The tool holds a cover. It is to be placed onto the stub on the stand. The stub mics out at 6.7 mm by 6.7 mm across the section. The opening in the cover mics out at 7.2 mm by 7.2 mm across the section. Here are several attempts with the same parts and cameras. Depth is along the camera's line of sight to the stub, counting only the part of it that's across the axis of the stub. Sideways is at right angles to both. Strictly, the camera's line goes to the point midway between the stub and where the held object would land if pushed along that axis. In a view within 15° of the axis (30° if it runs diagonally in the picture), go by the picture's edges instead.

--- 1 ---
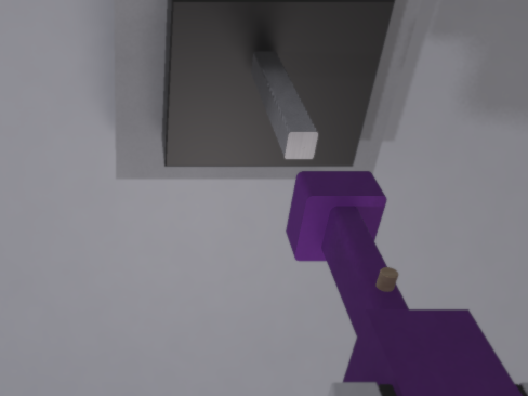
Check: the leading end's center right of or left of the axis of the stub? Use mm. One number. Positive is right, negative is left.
0.0
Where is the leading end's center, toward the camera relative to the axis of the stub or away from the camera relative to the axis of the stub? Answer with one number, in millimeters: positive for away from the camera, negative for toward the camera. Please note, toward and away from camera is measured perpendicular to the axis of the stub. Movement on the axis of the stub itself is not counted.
0.0

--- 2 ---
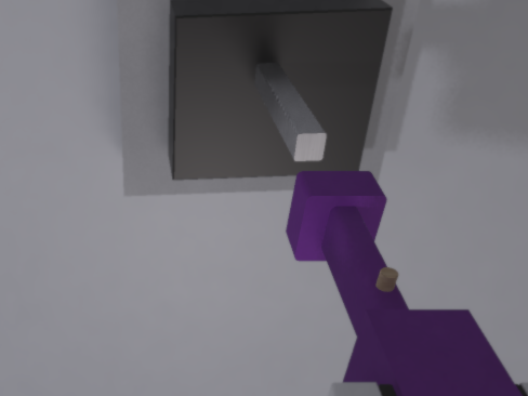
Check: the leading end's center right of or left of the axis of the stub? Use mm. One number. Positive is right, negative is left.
-2.6
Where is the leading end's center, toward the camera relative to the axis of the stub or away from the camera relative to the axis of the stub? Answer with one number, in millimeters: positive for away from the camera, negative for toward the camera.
-1.9
